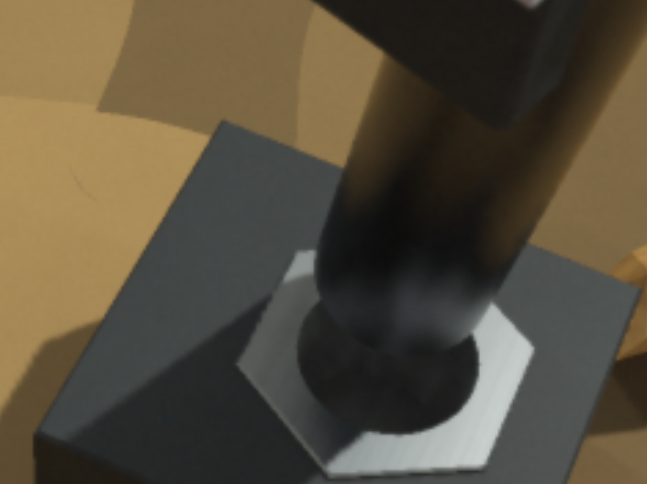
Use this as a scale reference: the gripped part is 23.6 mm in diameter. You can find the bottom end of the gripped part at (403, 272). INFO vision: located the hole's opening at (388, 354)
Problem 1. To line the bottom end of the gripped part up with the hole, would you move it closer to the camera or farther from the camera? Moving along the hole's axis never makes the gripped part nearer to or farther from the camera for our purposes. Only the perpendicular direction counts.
Closer
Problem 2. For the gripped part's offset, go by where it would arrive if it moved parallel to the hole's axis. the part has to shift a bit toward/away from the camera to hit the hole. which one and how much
toward, 6.0 mm
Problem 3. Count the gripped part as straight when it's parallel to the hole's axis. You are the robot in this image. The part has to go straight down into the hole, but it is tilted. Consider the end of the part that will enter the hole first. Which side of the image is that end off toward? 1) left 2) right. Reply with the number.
1
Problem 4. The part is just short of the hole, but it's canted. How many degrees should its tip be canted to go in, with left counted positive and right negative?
-4°
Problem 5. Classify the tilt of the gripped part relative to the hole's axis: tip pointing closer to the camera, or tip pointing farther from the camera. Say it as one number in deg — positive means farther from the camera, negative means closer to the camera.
+9
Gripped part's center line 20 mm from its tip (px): (436, 201)
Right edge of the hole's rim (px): (477, 379)
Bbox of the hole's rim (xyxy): [296, 279, 479, 435]
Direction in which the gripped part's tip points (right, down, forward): [-0.13, 0.38, 0.91]
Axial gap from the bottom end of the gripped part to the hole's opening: 10.6 mm
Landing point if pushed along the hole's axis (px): (391, 317)
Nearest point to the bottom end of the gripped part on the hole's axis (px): (400, 311)
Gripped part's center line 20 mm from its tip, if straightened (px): (430, 177)
